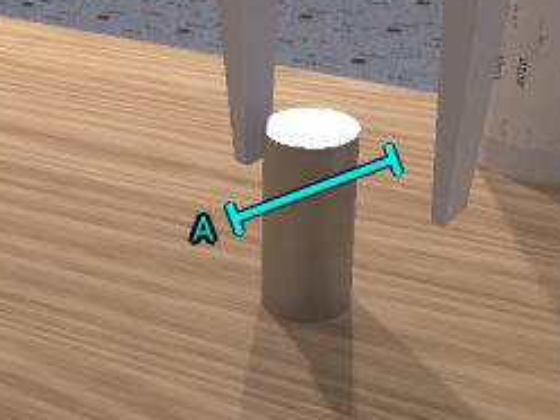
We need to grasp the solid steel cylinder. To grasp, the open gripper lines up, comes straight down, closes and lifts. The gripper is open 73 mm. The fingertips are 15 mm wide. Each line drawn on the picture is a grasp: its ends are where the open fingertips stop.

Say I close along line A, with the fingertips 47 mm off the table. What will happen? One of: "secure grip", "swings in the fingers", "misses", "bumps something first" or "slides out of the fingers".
secure grip
